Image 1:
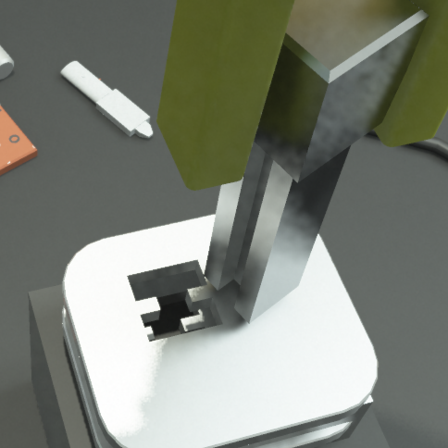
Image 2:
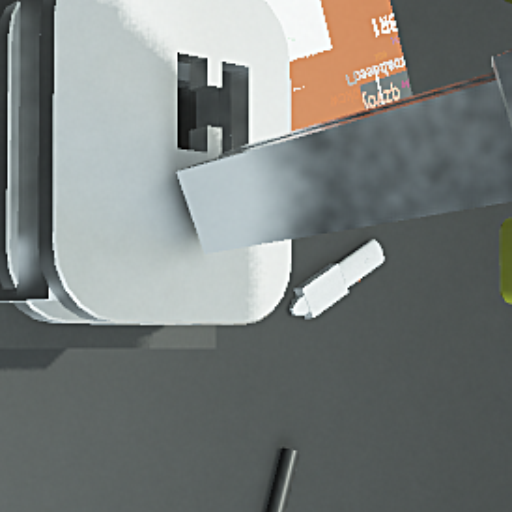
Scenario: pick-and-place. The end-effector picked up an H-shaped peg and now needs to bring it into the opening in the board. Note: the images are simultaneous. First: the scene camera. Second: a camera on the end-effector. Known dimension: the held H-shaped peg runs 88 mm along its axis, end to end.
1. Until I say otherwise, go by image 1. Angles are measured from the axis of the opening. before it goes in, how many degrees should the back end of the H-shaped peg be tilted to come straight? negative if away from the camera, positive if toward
-3°
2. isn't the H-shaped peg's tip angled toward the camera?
no
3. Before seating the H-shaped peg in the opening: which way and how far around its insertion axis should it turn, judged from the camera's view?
clockwise 22°
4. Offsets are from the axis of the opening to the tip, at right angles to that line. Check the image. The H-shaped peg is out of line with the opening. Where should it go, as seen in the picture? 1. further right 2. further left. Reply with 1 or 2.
2
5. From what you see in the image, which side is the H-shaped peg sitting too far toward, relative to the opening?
The right
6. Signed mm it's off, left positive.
-15 mm
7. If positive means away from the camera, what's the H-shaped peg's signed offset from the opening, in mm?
+8 mm
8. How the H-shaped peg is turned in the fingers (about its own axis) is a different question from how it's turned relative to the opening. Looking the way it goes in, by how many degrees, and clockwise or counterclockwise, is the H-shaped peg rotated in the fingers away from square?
It's rotated 21° counterclockwise away from square.
